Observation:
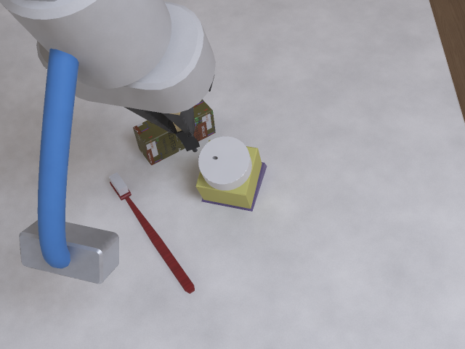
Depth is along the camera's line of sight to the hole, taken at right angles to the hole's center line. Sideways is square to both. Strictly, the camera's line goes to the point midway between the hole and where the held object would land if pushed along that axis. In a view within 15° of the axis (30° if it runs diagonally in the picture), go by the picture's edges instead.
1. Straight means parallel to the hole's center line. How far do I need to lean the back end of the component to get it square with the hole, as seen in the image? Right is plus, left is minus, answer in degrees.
3°
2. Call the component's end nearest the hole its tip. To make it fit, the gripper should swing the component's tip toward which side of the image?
Left
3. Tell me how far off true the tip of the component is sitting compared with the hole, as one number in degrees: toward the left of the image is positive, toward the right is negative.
-3°
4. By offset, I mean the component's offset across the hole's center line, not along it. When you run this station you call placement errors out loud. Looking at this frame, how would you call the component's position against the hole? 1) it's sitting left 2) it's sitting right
1
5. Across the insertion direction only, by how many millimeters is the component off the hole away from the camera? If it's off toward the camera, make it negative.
+10.2 mm
